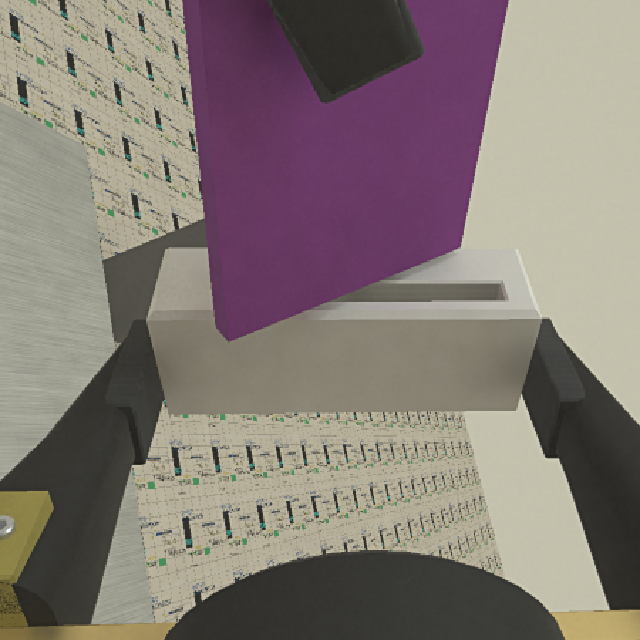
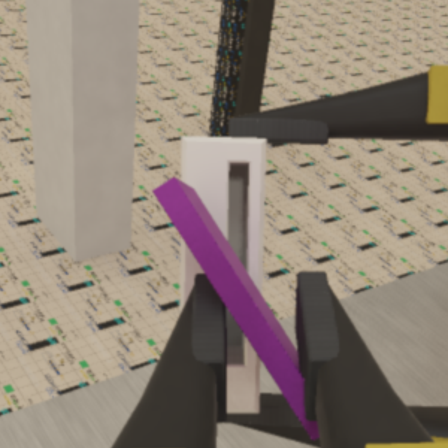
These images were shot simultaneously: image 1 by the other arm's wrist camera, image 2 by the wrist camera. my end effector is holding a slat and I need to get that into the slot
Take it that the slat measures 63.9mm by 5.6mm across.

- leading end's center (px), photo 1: [348, 284]
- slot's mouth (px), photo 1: [365, 290]
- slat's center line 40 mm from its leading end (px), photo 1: [359, 117]
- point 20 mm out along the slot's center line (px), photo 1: [369, 217]
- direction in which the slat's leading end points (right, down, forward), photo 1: [-0.06, 0.73, 0.68]
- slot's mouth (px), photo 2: [237, 266]
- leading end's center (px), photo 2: [241, 279]
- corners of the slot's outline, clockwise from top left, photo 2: [229, 162], [249, 163], [244, 365], [225, 365]
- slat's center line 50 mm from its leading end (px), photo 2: [243, 298]
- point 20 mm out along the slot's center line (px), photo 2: [238, 273]
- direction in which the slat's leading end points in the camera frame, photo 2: [-0.03, -0.12, 0.99]
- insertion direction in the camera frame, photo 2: [-0.05, -0.15, 0.99]
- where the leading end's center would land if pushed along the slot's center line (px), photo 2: [241, 278]
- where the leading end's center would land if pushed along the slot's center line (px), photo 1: [348, 294]
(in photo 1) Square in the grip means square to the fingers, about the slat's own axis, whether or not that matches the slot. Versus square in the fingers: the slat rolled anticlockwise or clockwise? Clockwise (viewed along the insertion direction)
anticlockwise
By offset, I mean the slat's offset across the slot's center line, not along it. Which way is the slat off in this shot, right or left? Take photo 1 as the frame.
It's off to the left.
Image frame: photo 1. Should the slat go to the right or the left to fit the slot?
It should go to the right.
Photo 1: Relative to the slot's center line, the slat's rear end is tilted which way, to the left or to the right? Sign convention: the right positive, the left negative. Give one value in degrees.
2
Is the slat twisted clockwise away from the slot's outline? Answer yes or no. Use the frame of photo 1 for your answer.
No
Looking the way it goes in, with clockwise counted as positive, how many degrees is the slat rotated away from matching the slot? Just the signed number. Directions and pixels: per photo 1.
-34
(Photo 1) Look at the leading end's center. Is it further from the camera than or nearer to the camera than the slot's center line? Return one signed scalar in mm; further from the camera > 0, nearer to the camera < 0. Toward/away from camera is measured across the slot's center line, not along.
-1.8
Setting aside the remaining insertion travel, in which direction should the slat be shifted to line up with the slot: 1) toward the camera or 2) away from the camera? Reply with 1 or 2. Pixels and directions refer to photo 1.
2
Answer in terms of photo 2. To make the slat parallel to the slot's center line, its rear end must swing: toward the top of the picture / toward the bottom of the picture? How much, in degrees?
down, 2 deg
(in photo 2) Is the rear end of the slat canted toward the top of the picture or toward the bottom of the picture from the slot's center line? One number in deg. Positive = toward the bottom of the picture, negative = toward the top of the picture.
-2
